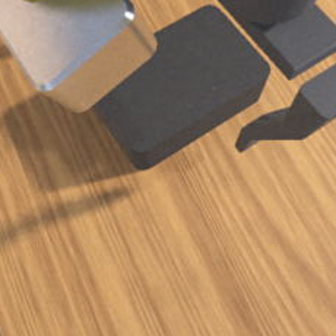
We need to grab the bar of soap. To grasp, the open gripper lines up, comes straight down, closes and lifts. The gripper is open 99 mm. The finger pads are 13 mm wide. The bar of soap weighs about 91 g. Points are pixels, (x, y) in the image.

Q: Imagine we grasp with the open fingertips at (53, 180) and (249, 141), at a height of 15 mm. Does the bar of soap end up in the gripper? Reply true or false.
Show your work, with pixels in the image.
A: Way in: clear.
The fingers overlap it by 9 mm from their tips.
They meet a corner or a slope.
That's too steep for friction to hold.
Answer: false
